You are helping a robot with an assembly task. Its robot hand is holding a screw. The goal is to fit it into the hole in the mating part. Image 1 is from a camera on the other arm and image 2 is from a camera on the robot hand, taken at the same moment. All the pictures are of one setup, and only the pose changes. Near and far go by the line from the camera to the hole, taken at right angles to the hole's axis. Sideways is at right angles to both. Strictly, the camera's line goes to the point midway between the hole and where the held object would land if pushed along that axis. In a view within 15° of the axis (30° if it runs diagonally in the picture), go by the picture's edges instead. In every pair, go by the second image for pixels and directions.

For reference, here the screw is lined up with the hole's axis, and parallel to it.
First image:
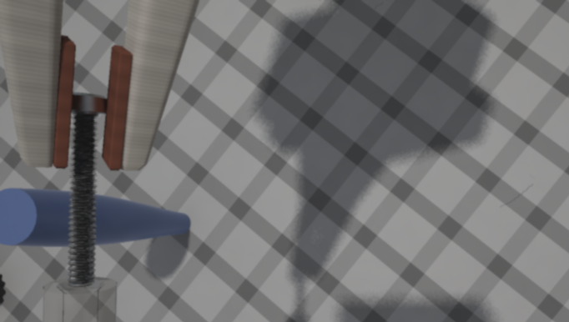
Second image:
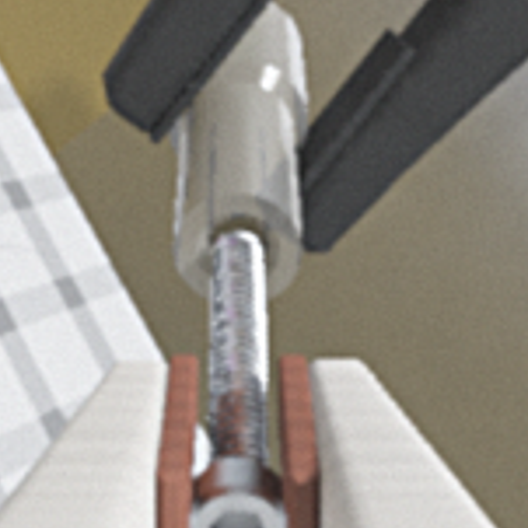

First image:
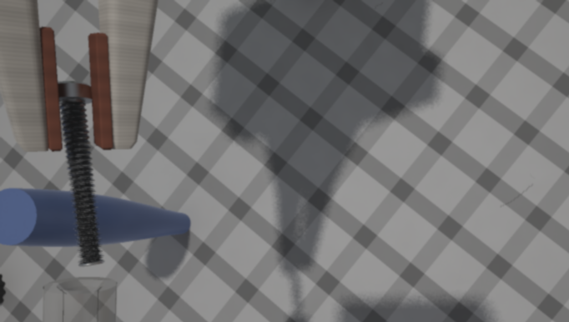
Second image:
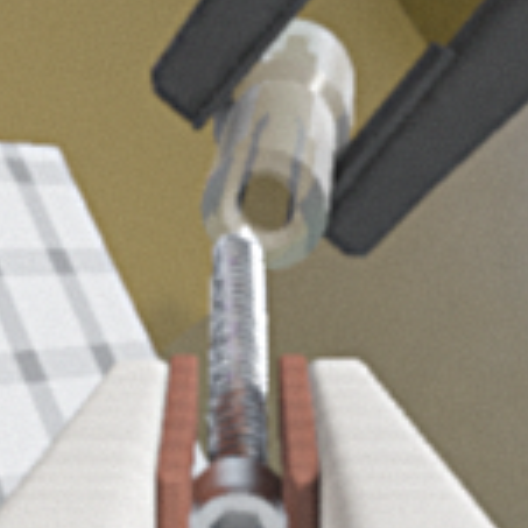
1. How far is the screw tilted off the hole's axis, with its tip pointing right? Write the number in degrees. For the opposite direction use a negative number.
-7

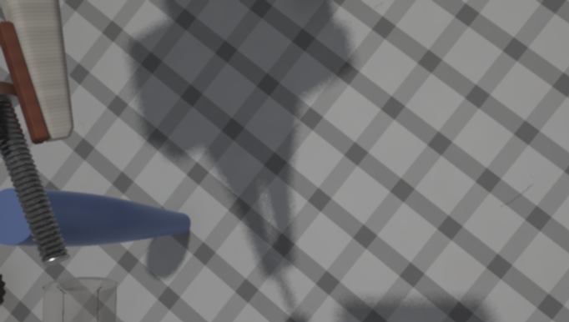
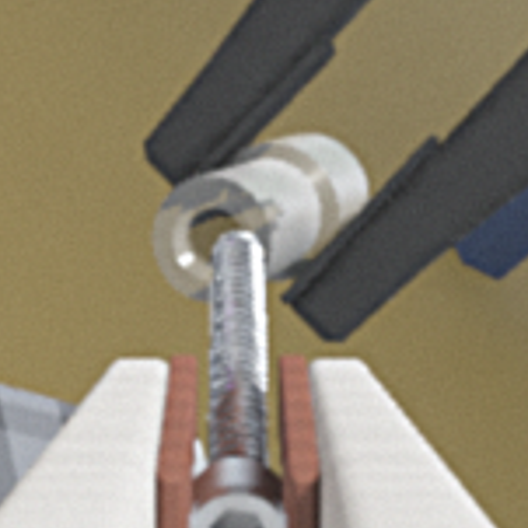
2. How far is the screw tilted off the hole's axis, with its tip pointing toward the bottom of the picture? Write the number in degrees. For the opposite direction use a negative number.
-29

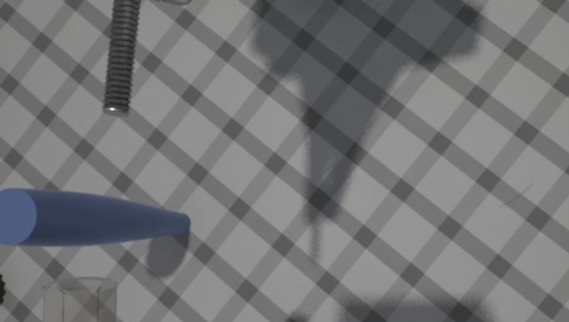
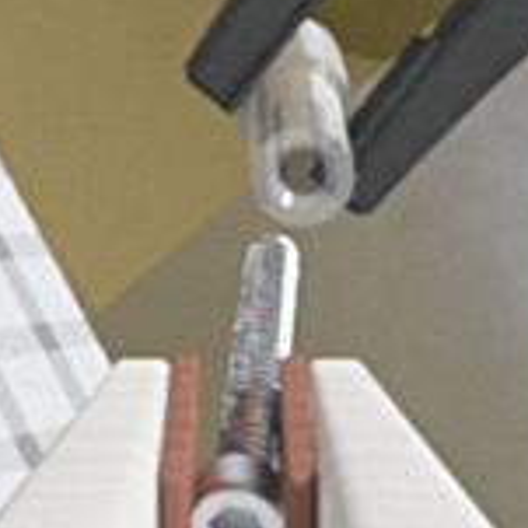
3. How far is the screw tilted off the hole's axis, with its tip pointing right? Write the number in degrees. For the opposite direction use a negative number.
6

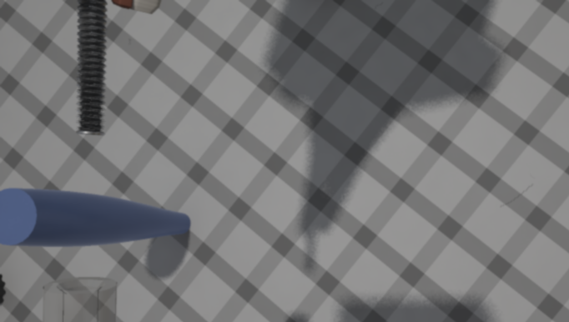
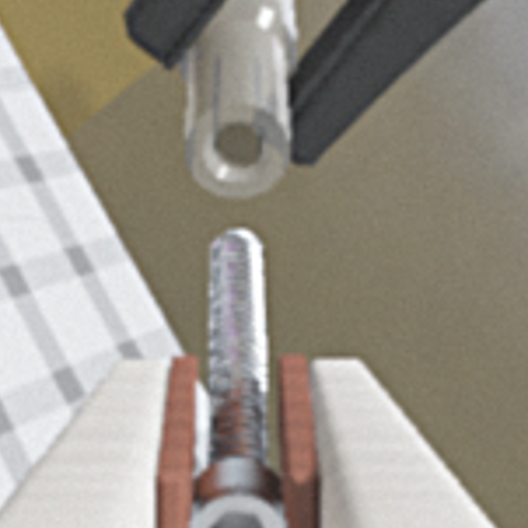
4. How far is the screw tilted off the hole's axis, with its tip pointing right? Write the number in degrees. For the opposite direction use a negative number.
0
